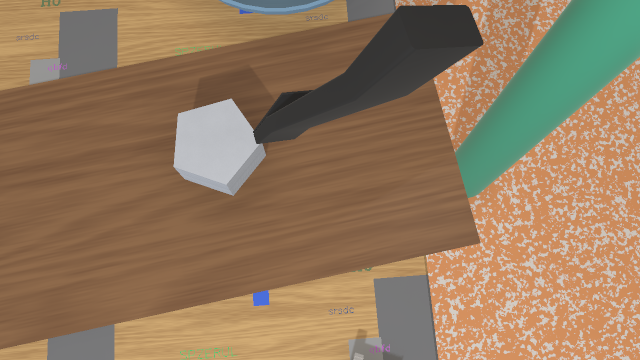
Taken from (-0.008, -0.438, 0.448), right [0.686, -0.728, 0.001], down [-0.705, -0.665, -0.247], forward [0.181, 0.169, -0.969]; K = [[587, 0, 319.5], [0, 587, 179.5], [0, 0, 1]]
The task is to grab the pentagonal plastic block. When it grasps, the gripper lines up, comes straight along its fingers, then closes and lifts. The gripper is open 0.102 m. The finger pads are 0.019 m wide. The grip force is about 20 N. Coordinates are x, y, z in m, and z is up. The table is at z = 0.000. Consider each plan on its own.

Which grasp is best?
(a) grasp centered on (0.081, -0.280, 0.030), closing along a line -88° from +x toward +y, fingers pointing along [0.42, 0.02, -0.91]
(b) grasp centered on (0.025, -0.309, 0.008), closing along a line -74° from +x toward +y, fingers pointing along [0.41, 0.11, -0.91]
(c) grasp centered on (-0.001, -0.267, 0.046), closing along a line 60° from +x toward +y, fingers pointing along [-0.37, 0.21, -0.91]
(b)

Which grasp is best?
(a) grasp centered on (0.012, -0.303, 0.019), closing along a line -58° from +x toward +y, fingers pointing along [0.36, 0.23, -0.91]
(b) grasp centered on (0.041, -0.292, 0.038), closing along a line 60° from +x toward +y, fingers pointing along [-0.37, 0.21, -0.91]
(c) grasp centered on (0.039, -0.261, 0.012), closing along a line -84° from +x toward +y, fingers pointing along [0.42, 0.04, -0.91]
(a)

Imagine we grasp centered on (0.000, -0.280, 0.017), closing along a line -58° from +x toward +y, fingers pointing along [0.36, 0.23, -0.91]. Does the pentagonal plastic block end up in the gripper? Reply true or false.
false

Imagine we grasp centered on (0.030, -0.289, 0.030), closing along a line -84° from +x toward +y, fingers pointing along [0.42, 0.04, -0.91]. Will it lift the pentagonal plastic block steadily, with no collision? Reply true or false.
true

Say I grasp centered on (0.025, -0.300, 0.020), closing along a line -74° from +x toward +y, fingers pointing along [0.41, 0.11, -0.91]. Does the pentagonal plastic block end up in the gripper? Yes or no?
Yes

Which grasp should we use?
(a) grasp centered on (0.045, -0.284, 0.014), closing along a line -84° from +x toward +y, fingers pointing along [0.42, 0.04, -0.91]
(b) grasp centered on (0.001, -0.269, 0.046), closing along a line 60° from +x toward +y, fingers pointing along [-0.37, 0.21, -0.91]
(a)

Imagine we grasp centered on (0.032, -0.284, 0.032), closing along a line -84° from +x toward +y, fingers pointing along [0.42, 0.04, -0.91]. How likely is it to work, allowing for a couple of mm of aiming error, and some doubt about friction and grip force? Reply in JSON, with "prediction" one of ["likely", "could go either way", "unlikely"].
{"prediction": "could go either way"}
